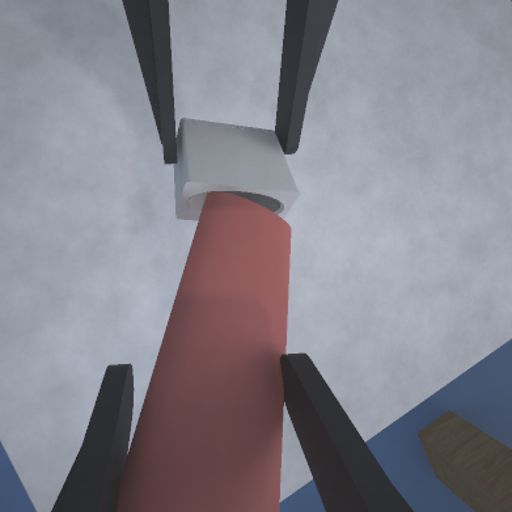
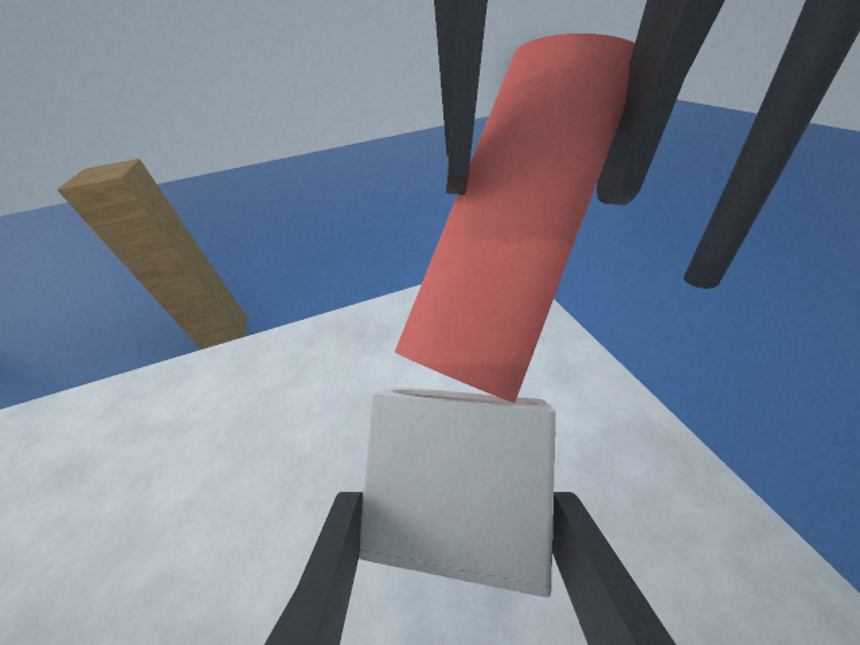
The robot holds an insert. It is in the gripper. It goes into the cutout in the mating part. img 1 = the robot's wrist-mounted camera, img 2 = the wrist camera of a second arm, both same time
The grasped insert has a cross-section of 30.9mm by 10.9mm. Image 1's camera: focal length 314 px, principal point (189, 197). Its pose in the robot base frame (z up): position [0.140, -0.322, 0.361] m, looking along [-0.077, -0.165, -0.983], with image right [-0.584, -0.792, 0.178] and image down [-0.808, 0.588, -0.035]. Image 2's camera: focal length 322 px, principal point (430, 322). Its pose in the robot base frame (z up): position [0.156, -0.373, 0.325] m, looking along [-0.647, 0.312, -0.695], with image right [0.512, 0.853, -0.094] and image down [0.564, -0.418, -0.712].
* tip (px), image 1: (249, 213)
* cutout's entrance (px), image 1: (236, 206)
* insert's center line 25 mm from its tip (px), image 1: (238, 280)
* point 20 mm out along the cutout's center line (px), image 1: (247, 257)
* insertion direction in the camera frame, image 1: [-0.06, -0.75, 0.66]
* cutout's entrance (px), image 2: (461, 396)
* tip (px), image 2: (450, 375)
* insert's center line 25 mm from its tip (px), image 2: (488, 276)
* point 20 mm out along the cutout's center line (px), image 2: (466, 313)
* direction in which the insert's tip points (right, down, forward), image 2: [-0.37, 0.93, -0.06]
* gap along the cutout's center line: 4.9 mm
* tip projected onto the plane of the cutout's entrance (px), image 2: (449, 397)
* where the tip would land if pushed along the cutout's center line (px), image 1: (246, 201)
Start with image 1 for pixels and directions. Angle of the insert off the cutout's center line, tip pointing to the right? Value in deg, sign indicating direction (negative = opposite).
17
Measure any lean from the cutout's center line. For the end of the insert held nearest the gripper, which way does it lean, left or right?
left
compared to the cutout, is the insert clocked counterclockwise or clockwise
clockwise
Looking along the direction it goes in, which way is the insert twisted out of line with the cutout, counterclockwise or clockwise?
It's twisted 10° clockwise out of line.
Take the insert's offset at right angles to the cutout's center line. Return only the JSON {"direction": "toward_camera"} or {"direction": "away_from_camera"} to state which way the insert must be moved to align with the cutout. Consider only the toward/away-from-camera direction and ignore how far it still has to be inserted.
{"direction": "away_from_camera"}
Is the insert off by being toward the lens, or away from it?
Toward the lens, 1.2 mm.
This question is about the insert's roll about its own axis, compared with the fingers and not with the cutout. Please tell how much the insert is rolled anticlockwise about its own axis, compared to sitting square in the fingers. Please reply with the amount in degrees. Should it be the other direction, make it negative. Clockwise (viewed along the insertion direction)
-21
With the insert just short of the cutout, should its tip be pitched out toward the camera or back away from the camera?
Out toward the camera
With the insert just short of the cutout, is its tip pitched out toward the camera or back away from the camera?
Back away from the camera
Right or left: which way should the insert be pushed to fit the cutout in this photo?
It should be pushed to the left.
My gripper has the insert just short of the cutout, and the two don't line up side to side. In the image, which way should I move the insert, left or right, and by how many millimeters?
Left, 3.6 mm
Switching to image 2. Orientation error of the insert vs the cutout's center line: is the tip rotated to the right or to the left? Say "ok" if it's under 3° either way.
left
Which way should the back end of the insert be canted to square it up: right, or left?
It should be canted left.
